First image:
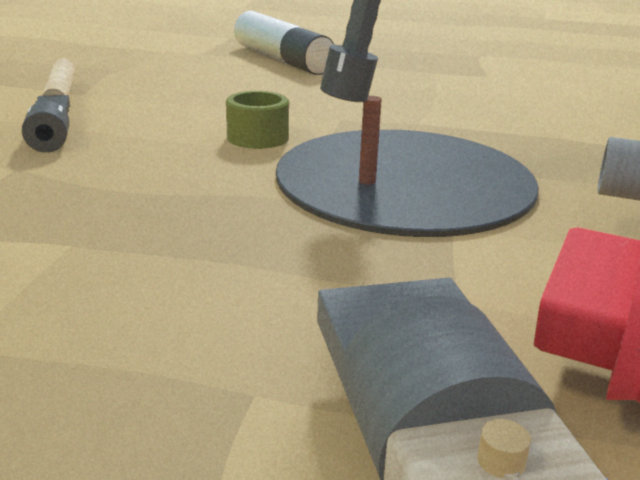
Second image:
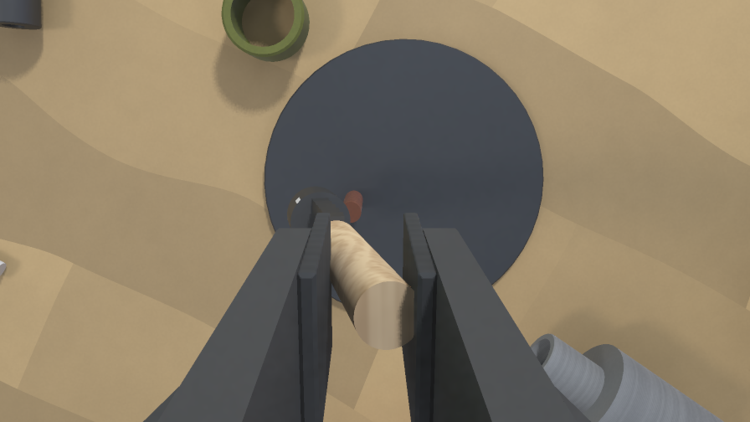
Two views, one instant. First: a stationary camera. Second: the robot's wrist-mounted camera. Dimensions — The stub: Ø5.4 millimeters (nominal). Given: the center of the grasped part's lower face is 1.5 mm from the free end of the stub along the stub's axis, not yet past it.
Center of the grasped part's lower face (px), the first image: [343, 94]
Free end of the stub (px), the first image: [372, 98]
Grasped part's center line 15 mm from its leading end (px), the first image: [356, 42]
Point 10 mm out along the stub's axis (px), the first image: [374, 63]
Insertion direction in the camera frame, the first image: [-0.04, 0.88, 0.47]
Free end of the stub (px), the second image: [350, 212]
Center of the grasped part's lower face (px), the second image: [314, 213]
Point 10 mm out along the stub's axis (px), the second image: [349, 218]
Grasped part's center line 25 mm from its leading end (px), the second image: [327, 231]
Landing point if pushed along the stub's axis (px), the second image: [315, 212]
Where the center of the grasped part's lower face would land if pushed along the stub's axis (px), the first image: [343, 99]
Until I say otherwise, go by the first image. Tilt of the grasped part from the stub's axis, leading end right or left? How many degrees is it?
11° left
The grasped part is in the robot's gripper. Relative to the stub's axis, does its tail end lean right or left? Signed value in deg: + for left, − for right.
-11
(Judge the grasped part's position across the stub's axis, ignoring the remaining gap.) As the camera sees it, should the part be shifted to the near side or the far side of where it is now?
the far side
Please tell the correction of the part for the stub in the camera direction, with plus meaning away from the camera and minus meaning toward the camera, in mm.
+3 mm
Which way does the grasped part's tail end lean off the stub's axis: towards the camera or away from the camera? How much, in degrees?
3° away
